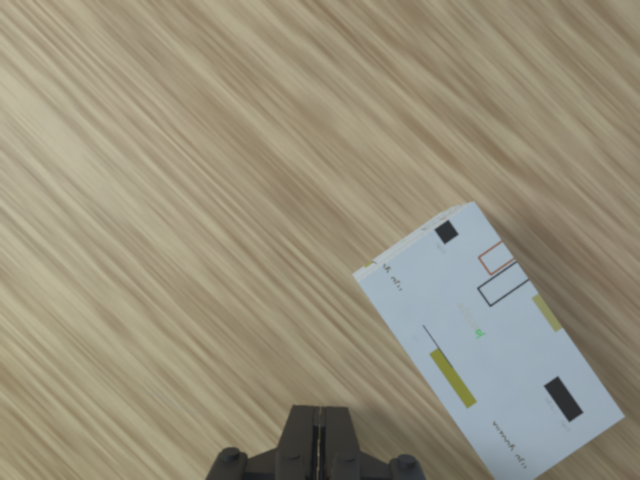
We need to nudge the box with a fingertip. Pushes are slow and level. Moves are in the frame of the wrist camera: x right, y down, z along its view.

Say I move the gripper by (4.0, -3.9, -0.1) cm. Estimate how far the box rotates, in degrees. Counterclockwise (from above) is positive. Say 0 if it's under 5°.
-31

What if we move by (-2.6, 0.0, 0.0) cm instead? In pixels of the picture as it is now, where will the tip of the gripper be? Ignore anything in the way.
(243, 436)

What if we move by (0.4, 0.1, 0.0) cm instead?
(332, 438)
